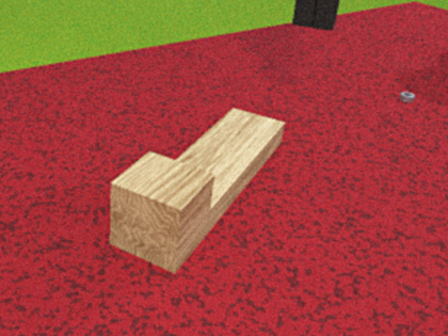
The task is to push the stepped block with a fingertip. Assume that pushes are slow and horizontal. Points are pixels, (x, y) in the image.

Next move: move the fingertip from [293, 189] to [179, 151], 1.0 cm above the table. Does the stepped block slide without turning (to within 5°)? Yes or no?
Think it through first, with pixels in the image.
In the image, it goes mostly left.
The center of mass is at [200, 179].
The push's line passes above the center of mass.
Pushing left, above the center of mass, turns it counterclockwise.
Answer: No
